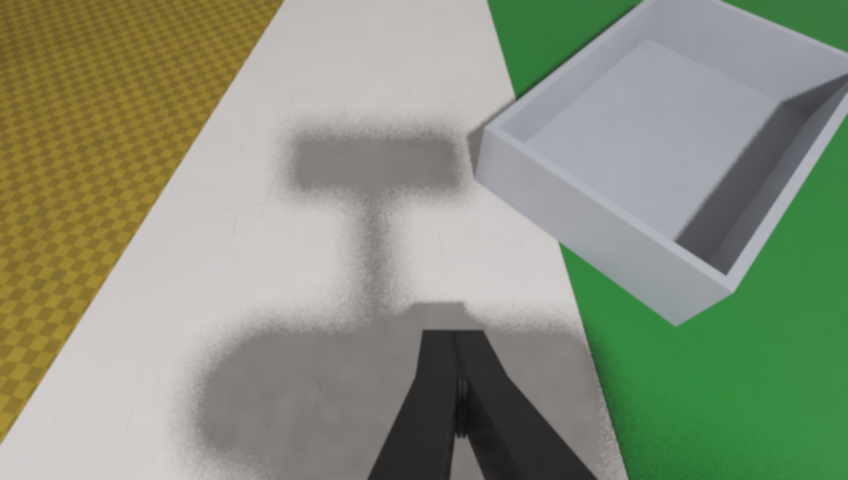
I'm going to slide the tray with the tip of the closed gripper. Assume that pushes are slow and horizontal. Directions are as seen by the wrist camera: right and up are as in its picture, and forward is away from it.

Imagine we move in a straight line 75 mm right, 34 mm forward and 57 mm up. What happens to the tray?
It slides along with almost no turn.

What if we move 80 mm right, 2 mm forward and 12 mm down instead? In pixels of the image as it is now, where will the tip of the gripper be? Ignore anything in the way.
(698, 386)
